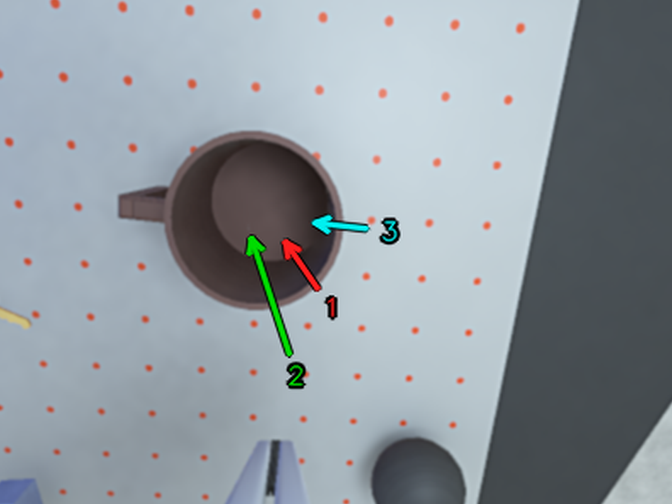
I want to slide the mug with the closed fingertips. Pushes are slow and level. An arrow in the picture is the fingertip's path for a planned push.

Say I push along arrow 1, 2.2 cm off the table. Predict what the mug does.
It slides along with almost no turn.
